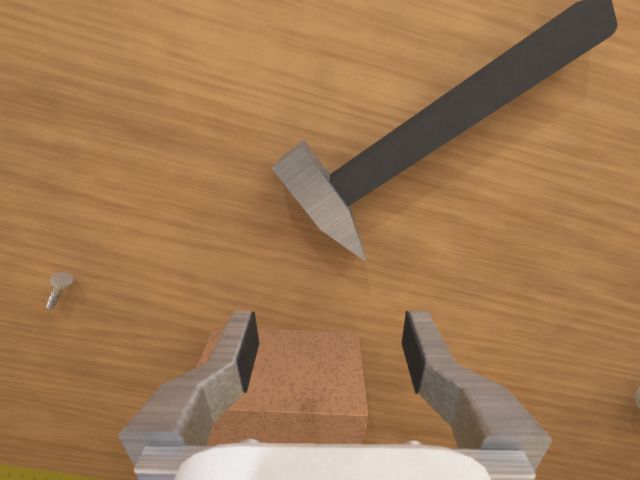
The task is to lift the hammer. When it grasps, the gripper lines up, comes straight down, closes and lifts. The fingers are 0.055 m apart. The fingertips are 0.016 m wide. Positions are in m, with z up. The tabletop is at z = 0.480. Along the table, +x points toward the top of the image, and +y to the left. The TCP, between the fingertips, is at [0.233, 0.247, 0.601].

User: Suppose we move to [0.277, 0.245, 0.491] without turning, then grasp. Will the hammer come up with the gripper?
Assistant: No

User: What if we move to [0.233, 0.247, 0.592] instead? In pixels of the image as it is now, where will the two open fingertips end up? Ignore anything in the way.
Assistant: [261, 312] and [398, 311]

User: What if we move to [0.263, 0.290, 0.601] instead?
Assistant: [120, 259] and [283, 258]

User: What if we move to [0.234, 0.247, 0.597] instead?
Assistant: [259, 319] and [401, 319]

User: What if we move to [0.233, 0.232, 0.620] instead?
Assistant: [289, 370] and [461, 371]
